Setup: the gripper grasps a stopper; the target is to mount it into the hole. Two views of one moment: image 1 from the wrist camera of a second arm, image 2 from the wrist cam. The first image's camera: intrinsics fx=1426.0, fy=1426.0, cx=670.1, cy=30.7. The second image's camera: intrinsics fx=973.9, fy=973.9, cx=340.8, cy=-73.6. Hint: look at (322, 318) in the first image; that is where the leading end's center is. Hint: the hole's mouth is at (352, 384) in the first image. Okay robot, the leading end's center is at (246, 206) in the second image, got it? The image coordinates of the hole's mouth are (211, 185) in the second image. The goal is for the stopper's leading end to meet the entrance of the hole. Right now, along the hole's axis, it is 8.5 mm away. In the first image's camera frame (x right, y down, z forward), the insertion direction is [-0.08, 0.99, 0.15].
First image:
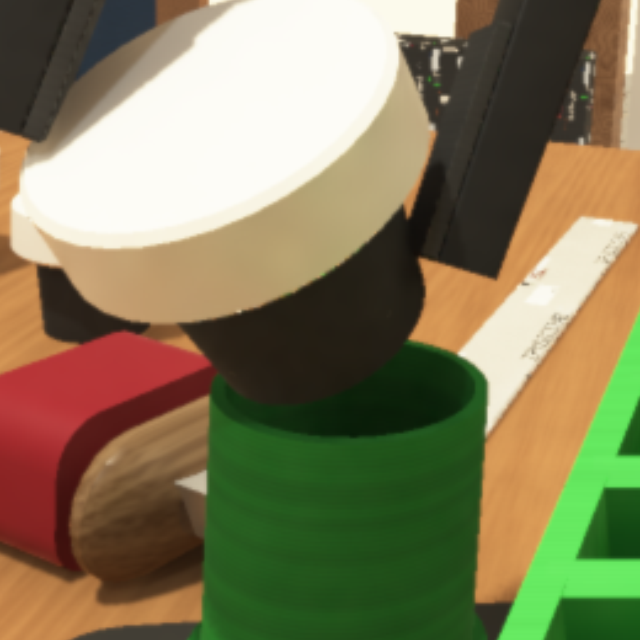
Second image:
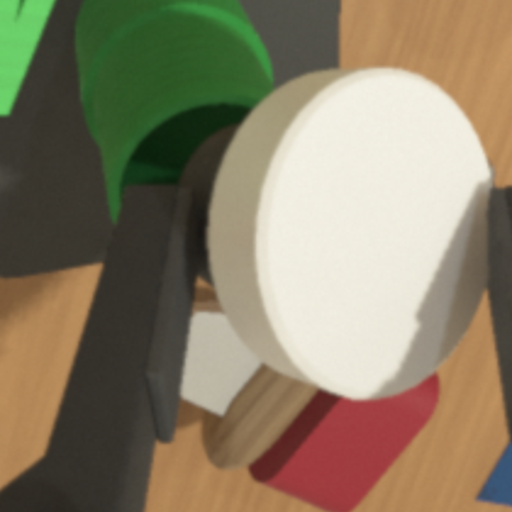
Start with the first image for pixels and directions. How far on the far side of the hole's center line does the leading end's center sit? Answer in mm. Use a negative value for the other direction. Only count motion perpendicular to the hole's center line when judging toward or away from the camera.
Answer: -0.9

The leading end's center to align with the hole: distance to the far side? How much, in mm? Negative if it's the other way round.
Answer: 0.9

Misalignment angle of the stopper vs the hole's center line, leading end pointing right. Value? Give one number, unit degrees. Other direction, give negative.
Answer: 21.8

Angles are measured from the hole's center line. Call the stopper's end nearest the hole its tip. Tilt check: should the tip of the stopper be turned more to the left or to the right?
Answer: left

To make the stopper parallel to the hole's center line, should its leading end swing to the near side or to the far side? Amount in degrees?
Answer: 24.5° to the near side

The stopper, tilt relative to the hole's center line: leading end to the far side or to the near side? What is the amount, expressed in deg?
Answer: 24.5° to the far side

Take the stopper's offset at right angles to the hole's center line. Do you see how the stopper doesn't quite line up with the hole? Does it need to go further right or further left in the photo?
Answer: It needs to go further right.

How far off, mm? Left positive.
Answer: 3.8 mm
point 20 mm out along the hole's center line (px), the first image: (360, 222)
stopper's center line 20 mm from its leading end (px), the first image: (257, 195)
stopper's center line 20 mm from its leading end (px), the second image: (326, 218)
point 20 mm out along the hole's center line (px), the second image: (236, 259)
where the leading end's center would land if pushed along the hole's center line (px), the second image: (235, 177)
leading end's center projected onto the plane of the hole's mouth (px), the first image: (319, 387)
